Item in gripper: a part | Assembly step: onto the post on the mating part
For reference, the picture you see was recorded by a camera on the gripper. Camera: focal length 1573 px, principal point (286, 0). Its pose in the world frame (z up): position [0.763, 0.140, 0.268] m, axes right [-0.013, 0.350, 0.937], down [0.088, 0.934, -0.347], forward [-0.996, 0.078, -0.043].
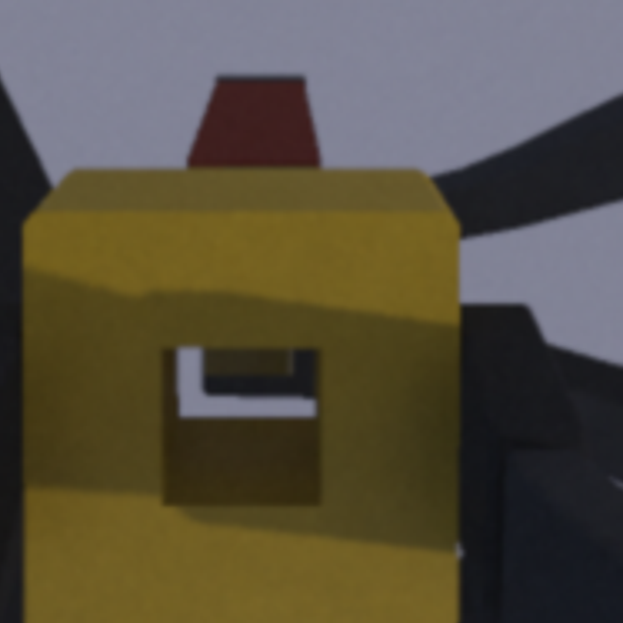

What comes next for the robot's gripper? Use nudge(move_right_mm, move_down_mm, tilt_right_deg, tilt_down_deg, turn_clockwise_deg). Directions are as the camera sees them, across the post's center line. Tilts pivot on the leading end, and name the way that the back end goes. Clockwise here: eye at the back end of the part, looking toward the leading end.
nudge(0.0, 0.1, 0, 0, 0)

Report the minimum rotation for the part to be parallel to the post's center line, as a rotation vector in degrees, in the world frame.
[0, 0, 0]

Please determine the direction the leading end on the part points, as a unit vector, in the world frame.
[-1.00, 0.03, -0.04]

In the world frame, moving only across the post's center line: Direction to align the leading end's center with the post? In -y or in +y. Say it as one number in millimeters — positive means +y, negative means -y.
0.1

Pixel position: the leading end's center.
(246, 350)

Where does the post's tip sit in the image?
(248, 329)

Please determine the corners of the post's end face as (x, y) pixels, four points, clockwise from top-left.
(202, 284), (293, 284), (293, 374), (202, 374)

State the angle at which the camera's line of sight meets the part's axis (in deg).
15 deg

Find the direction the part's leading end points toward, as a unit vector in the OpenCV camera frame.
[-0.01, -0.04, 1.00]

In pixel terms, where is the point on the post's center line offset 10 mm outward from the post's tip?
(245, 364)

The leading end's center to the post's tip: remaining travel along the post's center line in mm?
Can't tell exactly from nearly end-on: probably 0 to 11 mm. A side view would settle it.

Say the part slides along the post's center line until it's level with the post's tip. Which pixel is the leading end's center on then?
(248, 327)

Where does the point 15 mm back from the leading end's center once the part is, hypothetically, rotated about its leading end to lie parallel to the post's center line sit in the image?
(242, 412)

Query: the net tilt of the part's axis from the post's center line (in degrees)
0 deg
